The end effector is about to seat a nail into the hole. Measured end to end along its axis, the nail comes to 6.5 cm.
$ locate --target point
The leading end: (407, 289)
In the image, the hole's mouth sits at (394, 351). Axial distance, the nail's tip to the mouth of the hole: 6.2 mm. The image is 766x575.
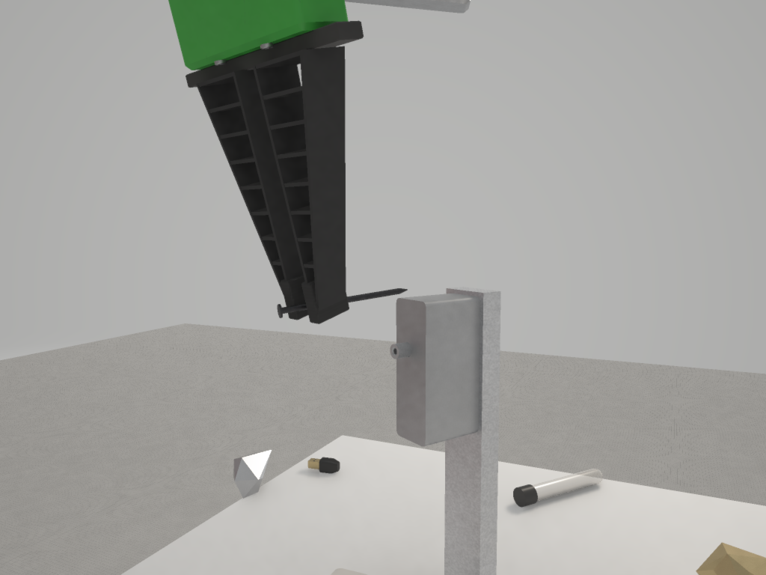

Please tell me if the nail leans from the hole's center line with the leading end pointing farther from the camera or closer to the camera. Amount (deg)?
closer, 14°
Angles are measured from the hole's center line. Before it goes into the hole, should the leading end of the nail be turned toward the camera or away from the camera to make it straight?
away
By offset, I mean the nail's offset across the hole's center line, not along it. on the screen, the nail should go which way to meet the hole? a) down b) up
a
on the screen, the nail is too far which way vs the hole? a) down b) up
b
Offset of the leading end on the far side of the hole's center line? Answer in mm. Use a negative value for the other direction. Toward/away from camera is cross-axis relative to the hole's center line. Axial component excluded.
-26
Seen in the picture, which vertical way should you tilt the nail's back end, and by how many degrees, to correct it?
Up, 4°
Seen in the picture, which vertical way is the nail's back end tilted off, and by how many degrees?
Down, 4°
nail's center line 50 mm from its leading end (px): (309, 306)
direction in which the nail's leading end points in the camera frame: [0.92, -0.15, 0.36]
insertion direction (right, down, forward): [0.82, -0.06, 0.57]
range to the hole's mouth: 32.3 cm
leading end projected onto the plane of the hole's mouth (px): (417, 288)
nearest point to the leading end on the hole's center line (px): (384, 352)
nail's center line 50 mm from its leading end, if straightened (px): (318, 296)
